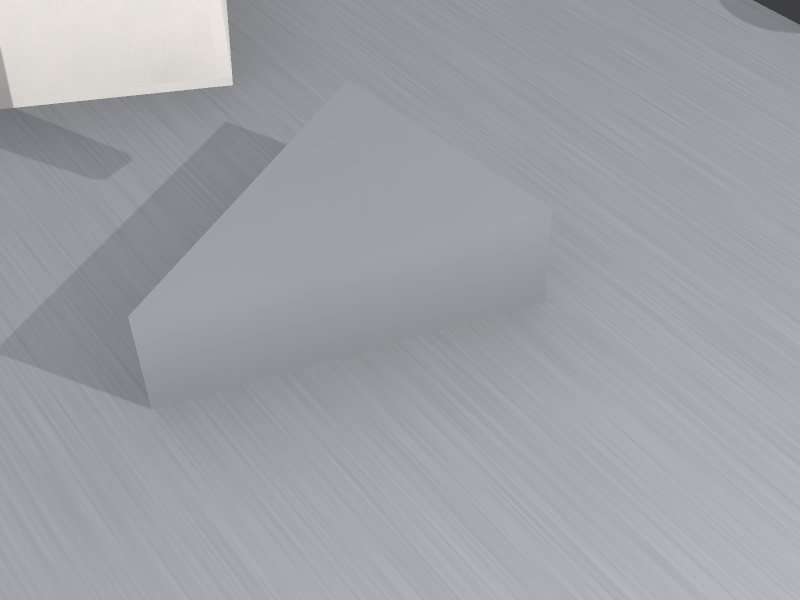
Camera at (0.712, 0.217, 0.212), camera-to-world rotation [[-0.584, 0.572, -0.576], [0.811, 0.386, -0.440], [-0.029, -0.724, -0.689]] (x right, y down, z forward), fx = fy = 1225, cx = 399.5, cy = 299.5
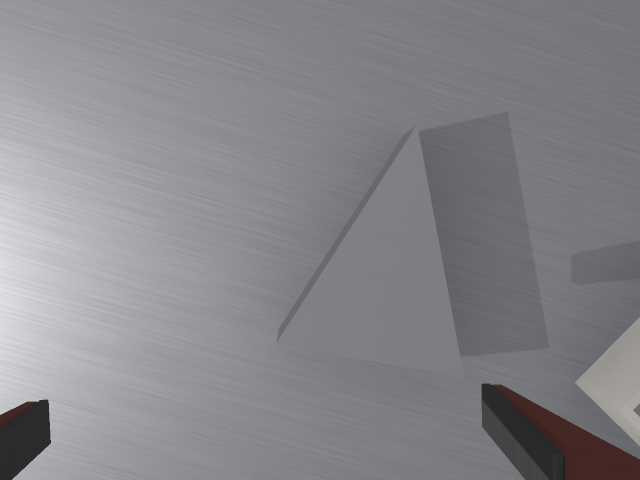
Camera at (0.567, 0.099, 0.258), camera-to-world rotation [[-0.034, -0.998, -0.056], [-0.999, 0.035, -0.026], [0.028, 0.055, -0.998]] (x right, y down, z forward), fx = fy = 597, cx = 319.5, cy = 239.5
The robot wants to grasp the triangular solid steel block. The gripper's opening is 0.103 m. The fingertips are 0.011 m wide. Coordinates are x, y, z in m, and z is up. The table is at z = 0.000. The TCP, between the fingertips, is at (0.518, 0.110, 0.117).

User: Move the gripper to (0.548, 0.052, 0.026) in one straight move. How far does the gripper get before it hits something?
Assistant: All the way

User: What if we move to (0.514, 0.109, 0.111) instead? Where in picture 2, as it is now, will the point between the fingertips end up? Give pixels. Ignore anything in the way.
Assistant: (271, 423)

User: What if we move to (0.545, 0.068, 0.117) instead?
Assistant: (439, 296)
